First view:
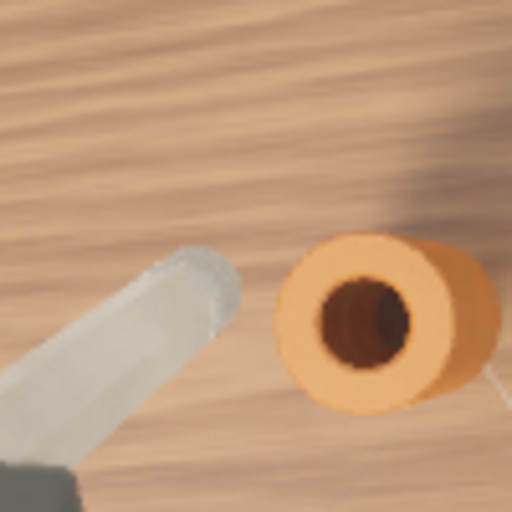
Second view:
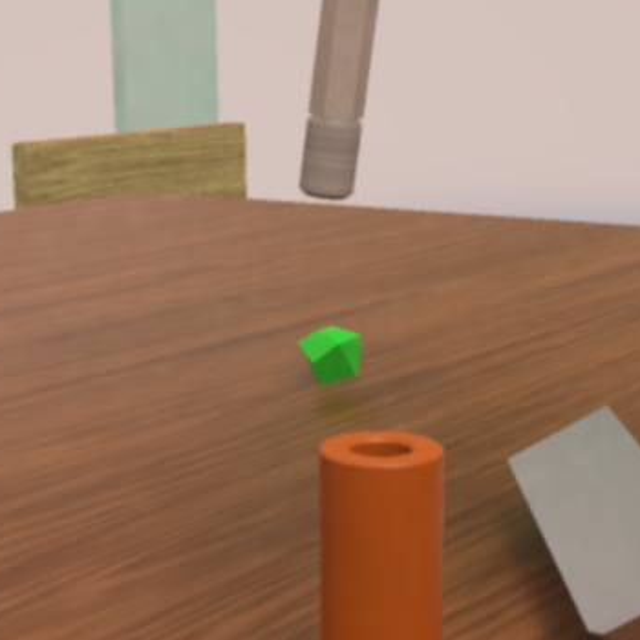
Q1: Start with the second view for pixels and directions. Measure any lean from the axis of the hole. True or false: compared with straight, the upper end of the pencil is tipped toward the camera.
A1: True

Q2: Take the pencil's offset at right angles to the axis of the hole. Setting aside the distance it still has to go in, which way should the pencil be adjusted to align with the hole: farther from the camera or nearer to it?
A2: Farther

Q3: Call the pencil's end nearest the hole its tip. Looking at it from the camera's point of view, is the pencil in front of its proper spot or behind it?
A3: front

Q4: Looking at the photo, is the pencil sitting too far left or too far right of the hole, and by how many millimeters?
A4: Too far left, 9.3 mm

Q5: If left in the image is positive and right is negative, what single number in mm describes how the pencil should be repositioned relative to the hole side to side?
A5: -9.3 mm

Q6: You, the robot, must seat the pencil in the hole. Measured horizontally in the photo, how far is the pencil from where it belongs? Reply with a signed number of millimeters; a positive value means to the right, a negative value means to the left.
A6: -9.3 mm

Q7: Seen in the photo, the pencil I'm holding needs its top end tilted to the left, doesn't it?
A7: Yes
